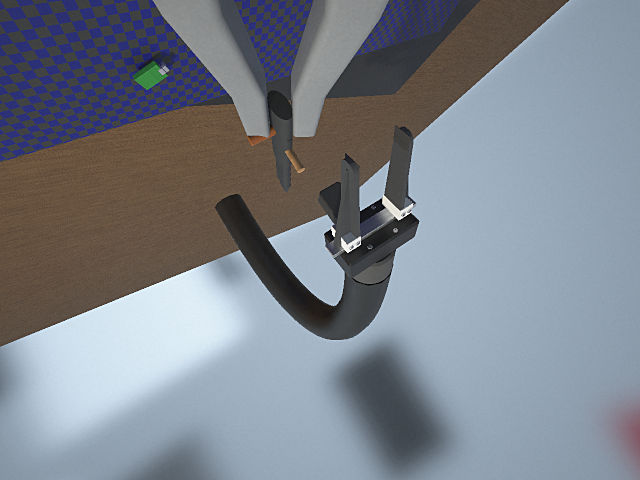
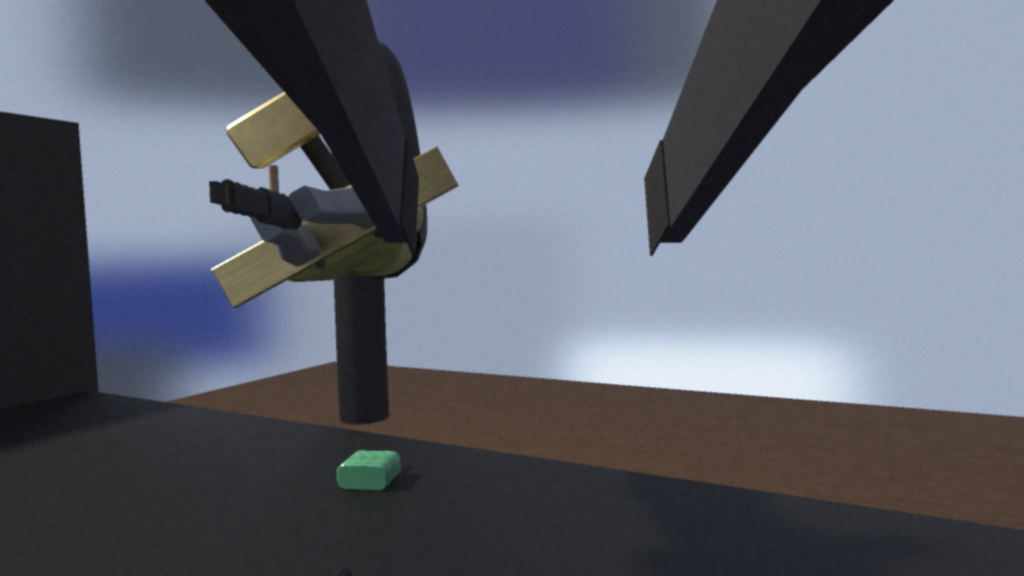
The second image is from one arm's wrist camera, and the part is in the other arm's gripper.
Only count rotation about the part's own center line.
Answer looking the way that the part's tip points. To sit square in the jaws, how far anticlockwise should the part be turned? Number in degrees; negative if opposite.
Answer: -27
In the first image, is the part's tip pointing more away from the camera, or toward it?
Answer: Away
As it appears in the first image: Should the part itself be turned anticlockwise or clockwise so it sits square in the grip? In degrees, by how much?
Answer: Clockwise, 27°
